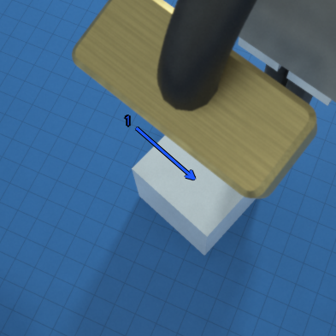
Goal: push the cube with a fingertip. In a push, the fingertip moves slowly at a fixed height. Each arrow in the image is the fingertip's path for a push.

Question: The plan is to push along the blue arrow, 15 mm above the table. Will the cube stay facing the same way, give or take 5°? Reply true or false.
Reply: true
